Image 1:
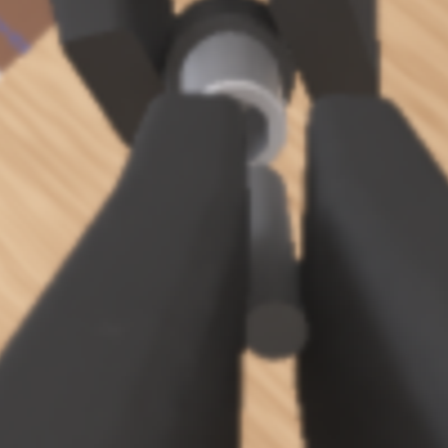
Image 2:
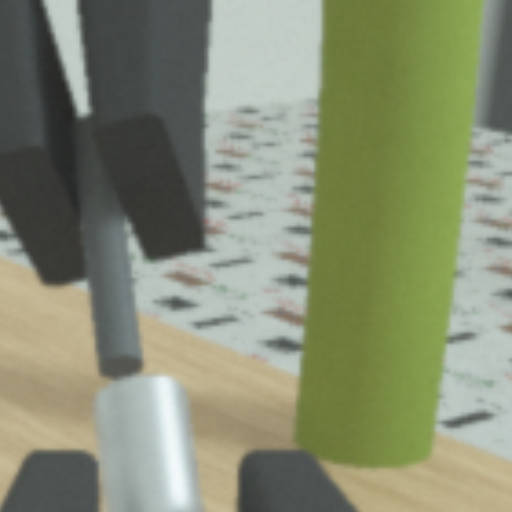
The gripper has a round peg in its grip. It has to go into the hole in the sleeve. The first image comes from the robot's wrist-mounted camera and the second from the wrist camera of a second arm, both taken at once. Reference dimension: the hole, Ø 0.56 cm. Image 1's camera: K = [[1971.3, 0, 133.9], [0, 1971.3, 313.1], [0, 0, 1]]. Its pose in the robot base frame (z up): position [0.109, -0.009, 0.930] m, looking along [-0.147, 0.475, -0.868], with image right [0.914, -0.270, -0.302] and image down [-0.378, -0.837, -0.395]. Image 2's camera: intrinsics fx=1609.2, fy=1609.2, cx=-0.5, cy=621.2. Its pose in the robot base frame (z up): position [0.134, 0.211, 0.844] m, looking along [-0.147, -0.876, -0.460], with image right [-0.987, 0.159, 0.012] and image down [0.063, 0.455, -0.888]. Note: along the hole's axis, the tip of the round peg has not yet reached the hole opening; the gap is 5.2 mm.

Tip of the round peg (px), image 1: [259, 189]
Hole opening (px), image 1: [235, 132]
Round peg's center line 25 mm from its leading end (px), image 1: [272, 315]
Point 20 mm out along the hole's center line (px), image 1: [244, 220]
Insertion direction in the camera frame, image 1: [0.02, -0.40, 0.92]
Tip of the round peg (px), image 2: [121, 367]
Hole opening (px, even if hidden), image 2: [138, 396]
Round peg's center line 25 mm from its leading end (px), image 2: [93, 150]
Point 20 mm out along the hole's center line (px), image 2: [114, 214]
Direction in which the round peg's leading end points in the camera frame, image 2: [0.08, 0.92, -0.38]
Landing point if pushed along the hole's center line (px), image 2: [127, 416]
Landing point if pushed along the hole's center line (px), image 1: [256, 168]
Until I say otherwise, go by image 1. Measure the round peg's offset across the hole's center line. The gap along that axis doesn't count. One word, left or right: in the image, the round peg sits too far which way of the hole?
right
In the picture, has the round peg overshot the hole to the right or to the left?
It has overshot to the right.
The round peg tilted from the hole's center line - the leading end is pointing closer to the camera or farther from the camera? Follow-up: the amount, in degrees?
0°
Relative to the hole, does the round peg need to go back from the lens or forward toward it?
Forward toward the lens, 3.2 mm.
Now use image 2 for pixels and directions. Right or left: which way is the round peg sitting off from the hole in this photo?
left
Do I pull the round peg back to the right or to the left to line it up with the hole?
right
